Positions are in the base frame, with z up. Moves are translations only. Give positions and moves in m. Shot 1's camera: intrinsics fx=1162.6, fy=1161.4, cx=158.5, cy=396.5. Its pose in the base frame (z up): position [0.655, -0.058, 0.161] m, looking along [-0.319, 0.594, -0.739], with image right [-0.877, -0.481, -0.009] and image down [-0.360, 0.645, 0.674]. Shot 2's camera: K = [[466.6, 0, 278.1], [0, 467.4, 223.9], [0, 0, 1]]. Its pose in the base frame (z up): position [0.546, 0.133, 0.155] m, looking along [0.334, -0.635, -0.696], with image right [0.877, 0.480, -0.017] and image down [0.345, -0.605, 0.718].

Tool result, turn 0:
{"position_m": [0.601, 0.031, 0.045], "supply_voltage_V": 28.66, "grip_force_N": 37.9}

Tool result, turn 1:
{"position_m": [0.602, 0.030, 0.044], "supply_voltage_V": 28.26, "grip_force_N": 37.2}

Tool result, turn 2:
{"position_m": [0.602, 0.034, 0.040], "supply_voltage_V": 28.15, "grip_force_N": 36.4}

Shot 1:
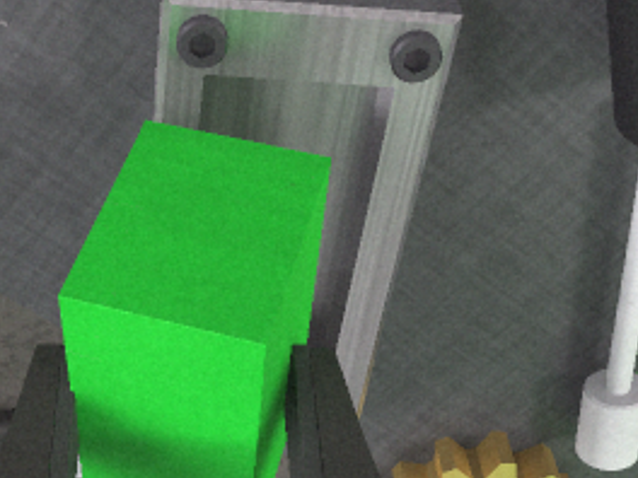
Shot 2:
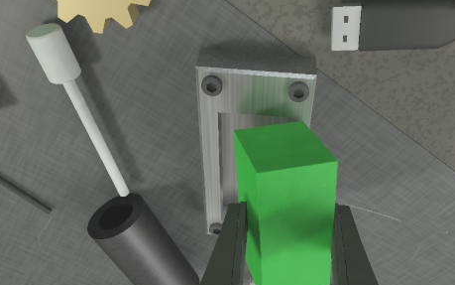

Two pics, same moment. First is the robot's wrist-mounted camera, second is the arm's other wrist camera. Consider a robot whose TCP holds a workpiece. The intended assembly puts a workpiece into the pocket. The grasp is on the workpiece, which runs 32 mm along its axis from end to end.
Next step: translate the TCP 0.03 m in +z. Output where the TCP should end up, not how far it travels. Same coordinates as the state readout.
[0.602, 0.034, 0.070]
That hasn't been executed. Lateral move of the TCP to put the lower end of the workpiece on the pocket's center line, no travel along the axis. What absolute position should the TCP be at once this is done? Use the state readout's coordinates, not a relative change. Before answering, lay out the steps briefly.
Now at [0.602, 0.034, 0.040]
Move by [-0.006, -0.003, 0.000]
x: 0.602 - 0.006 = 0.596
y: 0.034 - 0.003 = 0.031
z: 0.040 + 0.000 = 0.040
Answer: [0.596, 0.031, 0.040]
